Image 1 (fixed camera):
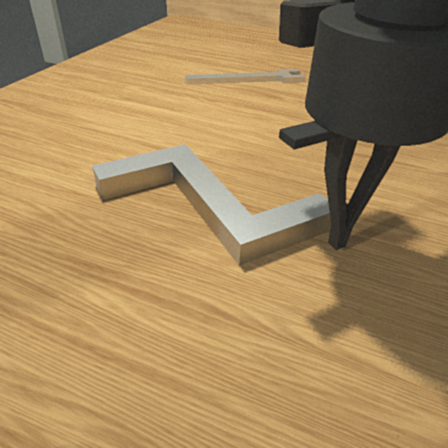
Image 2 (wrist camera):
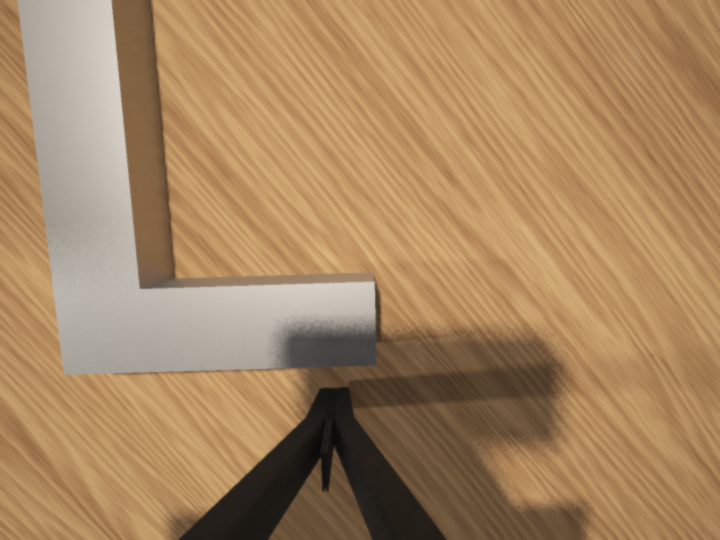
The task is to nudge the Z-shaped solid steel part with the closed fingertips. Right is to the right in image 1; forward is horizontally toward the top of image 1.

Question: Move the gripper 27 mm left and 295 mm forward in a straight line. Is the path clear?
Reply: No
